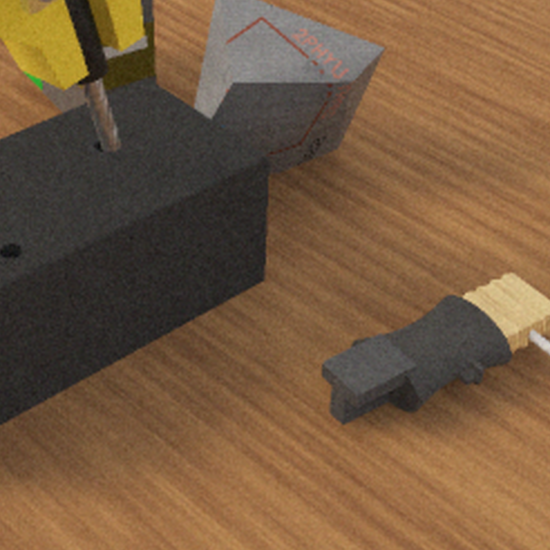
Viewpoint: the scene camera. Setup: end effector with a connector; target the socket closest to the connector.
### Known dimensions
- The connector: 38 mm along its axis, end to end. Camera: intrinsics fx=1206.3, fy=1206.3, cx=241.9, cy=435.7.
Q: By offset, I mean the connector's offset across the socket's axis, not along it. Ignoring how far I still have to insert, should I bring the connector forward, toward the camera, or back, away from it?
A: I should bring it back.
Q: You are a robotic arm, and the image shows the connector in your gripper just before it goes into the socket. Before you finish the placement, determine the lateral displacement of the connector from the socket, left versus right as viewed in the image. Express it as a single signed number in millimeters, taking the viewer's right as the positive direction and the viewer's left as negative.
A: +1.6 mm
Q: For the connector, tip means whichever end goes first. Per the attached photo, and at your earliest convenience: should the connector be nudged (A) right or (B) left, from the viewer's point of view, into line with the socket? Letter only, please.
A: B
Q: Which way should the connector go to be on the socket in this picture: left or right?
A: left
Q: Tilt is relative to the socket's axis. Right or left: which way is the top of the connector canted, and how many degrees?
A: Left, 11.7 degrees
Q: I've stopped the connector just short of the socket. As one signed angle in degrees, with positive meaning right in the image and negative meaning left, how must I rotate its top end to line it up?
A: 11.7°
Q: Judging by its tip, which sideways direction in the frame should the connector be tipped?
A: Left
